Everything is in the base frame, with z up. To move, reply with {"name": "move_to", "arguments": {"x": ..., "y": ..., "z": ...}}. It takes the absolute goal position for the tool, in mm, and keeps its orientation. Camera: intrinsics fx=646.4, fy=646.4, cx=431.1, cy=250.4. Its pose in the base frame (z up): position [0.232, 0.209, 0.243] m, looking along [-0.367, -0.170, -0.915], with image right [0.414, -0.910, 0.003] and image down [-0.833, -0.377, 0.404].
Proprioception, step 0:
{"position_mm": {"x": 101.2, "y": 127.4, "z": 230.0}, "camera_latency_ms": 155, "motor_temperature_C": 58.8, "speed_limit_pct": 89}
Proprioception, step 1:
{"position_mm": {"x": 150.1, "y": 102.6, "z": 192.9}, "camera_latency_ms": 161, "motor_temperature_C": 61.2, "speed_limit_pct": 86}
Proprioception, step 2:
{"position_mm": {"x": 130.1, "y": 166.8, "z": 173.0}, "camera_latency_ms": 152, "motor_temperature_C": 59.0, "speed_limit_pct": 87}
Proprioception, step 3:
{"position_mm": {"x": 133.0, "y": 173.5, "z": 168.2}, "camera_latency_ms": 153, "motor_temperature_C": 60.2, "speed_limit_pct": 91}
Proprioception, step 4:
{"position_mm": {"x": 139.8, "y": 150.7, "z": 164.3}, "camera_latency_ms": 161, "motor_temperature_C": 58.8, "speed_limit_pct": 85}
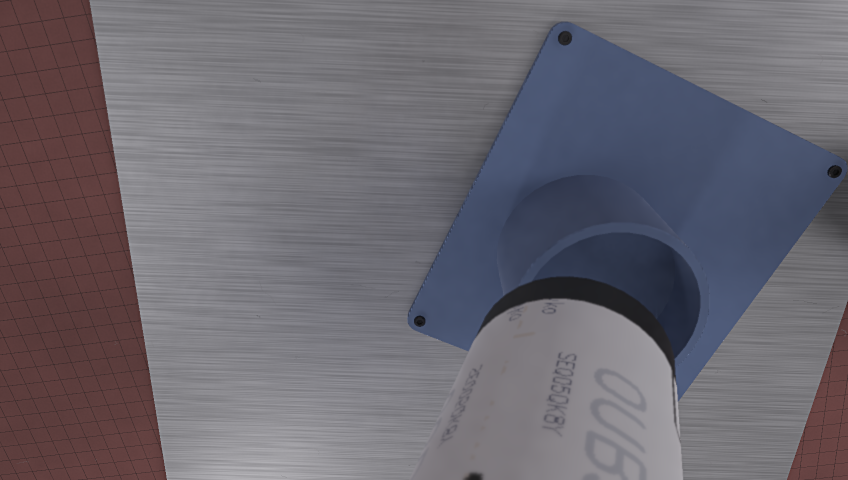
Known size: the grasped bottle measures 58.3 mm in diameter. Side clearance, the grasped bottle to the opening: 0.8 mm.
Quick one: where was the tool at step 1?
{"x": 150.1, "y": 102.6, "z": 192.9}
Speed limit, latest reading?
85%
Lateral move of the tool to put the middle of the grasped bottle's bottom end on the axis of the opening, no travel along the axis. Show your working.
Now at {"x": 139.8, "y": 150.7, "z": 164.3}
Move by {"x": 9.0, "y": -15.4, "z": 0.0}
x: 139.8 + 9.0 = 148.8
y: 150.7 - 15.4 = 135.3
z: 164.3 + 0.0 = 164.3
Answer: {"name": "move_to", "arguments": {"x": 148.8, "y": 135.3, "z": 164.3}}
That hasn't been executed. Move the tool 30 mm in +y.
{"name": "move_to", "arguments": {"x": 139.8, "y": 180.7, "z": 164.3}}
